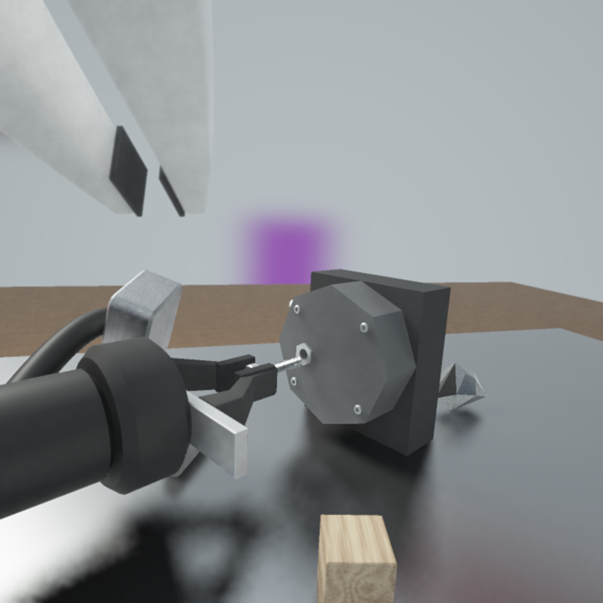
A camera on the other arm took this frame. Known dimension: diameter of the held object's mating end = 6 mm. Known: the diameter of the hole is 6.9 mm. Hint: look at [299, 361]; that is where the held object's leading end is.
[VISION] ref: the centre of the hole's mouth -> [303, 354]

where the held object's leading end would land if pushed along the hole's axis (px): [302, 360]
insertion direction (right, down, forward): [0.71, -0.11, 0.69]
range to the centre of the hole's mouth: 26.5 cm
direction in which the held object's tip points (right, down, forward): [0.71, -0.11, 0.69]
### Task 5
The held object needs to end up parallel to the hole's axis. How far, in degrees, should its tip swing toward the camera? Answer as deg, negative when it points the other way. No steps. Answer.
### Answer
0
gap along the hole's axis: 3.0 mm
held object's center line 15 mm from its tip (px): [280, 366]
